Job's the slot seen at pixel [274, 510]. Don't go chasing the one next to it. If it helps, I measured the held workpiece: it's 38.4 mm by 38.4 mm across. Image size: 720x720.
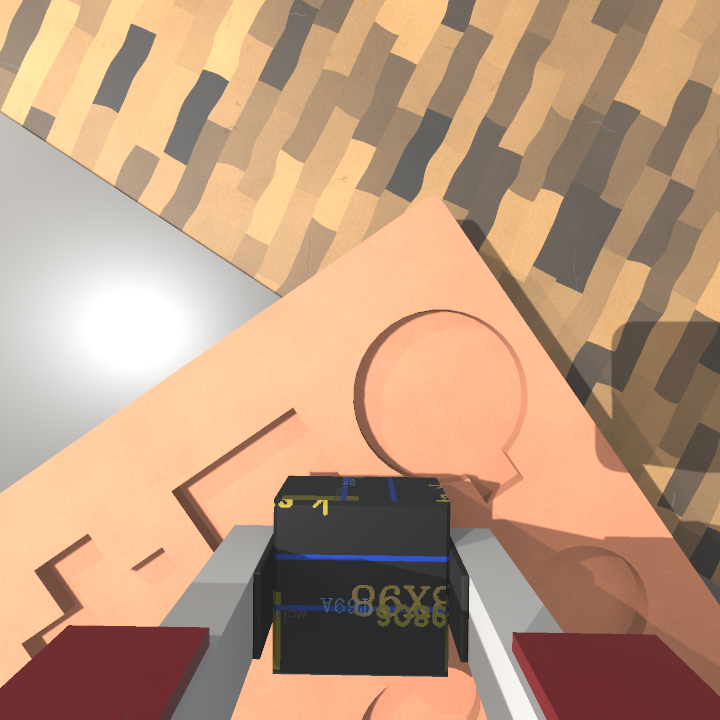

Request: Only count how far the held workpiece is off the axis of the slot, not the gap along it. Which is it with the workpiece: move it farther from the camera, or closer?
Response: Move it closer to the camera, 3.1 mm.
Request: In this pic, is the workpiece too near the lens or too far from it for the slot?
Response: Too far
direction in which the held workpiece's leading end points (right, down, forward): [0.01, -0.01, 1.00]
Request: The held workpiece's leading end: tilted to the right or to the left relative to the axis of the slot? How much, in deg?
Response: 0.0 deg
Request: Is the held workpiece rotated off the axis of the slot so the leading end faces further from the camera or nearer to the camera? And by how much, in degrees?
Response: 0.0 deg
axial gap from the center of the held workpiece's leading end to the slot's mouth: 1.9 mm
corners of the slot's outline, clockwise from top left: (171, 491), (293, 407), (377, 529), (255, 612)
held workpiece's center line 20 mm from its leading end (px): (361, 587)
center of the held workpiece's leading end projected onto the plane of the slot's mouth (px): (361, 545)
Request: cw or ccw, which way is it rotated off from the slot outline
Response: cw
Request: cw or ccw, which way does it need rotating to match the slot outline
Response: ccw
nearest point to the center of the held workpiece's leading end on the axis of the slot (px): (272, 513)
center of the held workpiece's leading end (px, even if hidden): (361, 548)
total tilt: 0.0 deg
